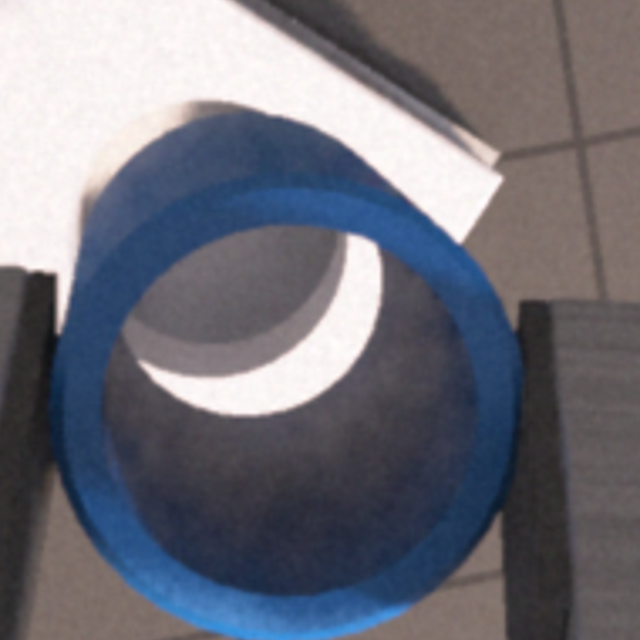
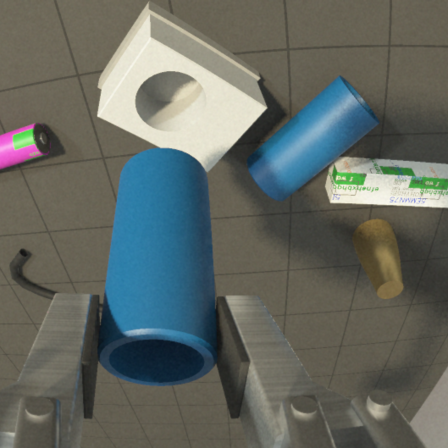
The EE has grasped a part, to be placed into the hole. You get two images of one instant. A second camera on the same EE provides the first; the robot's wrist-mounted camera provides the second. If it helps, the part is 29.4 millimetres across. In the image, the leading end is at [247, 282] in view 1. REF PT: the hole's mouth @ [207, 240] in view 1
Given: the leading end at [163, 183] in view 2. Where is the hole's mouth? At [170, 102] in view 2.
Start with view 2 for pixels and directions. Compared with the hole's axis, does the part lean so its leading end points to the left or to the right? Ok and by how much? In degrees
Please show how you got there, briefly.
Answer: Leading end at [163, 183]
50 mm back along its center line: [159, 309]
If it were straight, that would be at [167, 309]
The difference has a component of 7.9 px to the left
At about 3.83 px/mm, that's 7.9 / 3.83 = 2.1 mm
Its tail end leans asin(2.1 / 50) = 2° that way, so its leading end points to the right
Answer: right, 2 degrees
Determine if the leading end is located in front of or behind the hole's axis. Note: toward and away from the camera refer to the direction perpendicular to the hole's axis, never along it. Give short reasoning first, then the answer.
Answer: Leading end at [163, 183], hole at [170, 102]
Gap along the axis ≈ 49.7 mm
Pushed straight in, it lands at [160, 105]
Its miss has a component of 2.7 px away from the viewer
Scale that way ≈ 2.04 px/mm
Offset = 2.7 / 2.04 = 1.3 mm
Answer: behind
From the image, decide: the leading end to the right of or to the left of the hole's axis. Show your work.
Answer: Leading end at [163, 183], hole at [170, 102]
Gap along the axis ≈ 49.7 mm
Pushed straight in, it lands at [160, 105]
Its miss has a component of 10.2 px to the left
Scale that way ≈ 2.41 px/mm
Offset = 10.2 / 2.41 = 4.2 mm
Answer: left
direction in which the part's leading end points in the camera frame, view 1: [-0.11, -0.14, 0.98]
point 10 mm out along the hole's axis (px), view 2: [171, 115]
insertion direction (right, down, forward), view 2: [0.04, -0.75, 0.66]
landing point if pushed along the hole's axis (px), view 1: [247, 225]
